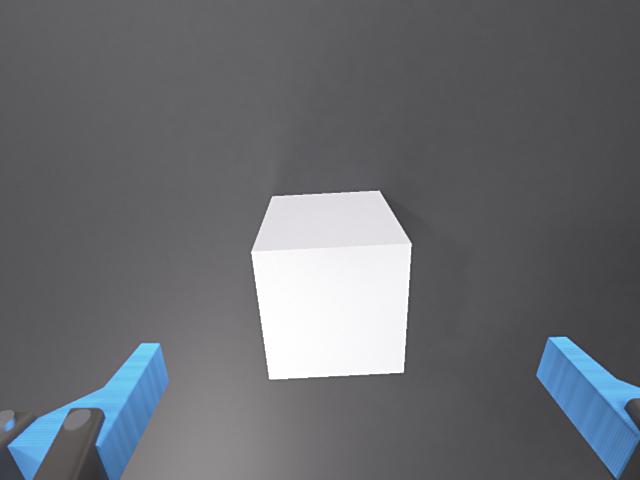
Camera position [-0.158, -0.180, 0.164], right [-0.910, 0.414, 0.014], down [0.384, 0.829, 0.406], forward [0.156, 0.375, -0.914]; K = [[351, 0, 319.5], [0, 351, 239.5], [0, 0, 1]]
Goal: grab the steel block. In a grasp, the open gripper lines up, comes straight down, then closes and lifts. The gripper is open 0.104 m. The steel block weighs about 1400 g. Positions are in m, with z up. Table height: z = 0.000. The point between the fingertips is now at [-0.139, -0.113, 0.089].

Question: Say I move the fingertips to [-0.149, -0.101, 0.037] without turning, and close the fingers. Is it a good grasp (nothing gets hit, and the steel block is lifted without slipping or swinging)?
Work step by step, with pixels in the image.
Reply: Open fingertips: [250, 284] and [498, 280]
Their height above the table: 0.037 m
Way in: clear.
The fingers overlap it by 0.024 m from their tips.
Width at the pads: 0.052 m
Once gripped, the pads press on it head-on.
Weight: about 1400 g
Center of mass: [330, 274], 0.002 m horizontally from the middle of where it's gripped
The pads can hold that.
Answer: Yes.
